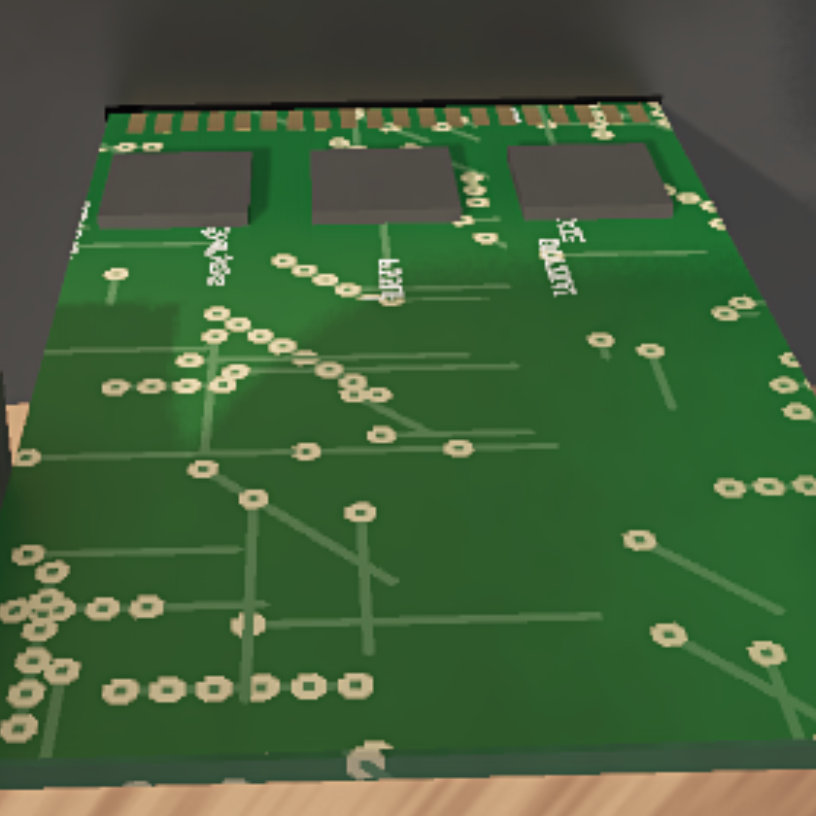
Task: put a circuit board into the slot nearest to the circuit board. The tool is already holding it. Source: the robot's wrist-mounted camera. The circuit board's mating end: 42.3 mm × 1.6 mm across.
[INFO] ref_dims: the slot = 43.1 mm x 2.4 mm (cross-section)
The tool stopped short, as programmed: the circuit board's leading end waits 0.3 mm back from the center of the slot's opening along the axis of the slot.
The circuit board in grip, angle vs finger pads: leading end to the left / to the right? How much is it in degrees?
0 degrees
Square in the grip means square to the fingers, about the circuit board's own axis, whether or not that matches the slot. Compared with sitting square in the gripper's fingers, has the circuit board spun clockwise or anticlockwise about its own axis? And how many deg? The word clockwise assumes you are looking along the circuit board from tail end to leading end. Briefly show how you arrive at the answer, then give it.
Across its leading end, its midline runs from (113, 122) to (654, 111)
Square in the fingers, that would run from (113, 122) to (654, 111)
So it's rolled about 0°
=> 0 degrees
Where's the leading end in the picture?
(384, 116)
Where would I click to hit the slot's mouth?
(384, 115)
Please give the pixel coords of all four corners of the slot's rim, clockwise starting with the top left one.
(104, 105), (662, 95), (660, 124), (106, 135)
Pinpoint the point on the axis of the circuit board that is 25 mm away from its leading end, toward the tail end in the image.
(404, 270)
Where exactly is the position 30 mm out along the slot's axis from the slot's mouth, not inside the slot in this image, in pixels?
(408, 307)
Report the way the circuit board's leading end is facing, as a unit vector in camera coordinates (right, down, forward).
[-0.02, -0.40, 0.92]
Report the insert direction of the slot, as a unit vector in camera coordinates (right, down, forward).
[-0.02, -0.40, 0.92]
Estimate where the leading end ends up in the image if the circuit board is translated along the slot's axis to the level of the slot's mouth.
(384, 115)
